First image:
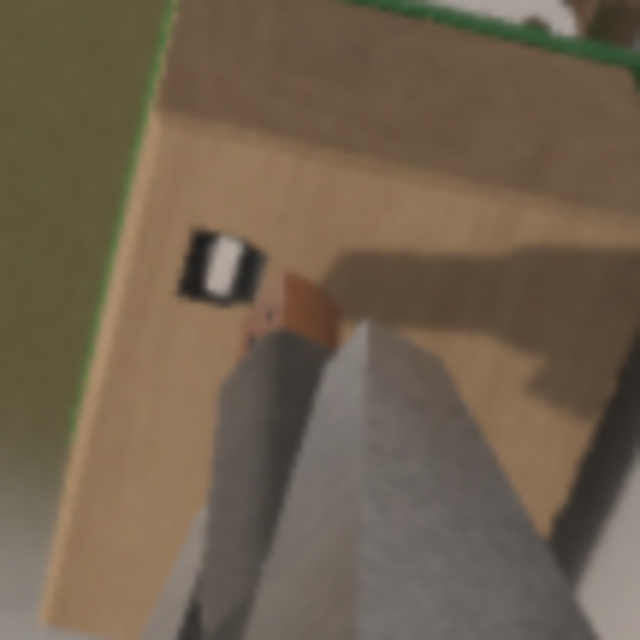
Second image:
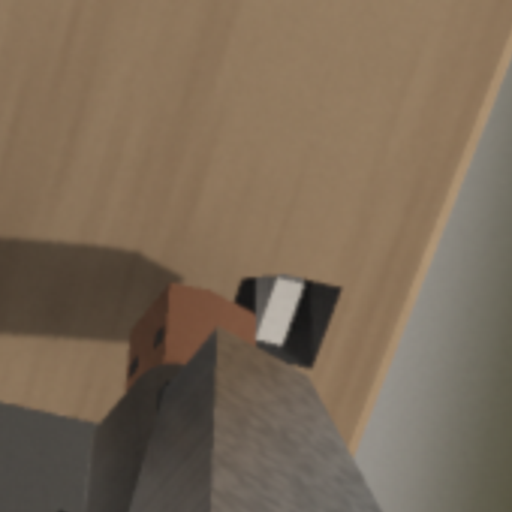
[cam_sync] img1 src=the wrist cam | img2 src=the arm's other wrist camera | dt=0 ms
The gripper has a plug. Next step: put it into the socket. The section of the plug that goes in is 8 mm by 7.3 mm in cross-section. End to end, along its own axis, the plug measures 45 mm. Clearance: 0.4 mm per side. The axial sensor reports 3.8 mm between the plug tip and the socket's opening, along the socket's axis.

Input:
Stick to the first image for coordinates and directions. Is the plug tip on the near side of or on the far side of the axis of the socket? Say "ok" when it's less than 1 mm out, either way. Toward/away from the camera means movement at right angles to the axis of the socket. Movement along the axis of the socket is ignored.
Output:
Far side
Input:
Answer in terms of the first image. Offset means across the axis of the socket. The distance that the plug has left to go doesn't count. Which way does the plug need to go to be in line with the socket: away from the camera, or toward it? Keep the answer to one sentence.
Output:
It needs to go toward the camera.
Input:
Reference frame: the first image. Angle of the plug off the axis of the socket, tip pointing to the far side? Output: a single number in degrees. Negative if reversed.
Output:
0.0
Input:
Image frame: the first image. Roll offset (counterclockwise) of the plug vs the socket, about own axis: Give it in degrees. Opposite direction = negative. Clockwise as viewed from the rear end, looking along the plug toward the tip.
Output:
-18.9
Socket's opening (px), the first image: (223, 271)
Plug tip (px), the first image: (294, 311)
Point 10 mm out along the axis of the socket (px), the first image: (216, 329)
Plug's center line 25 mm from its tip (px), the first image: (288, 476)
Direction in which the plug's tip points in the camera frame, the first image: [-0.03, -0.40, 0.92]
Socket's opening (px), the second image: (279, 318)
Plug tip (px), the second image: (189, 325)
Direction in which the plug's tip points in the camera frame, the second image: [0.01, -0.46, 0.89]
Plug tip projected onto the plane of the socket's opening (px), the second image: (191, 294)
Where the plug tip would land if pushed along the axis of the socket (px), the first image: (295, 289)
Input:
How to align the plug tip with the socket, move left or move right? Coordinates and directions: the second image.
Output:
Right
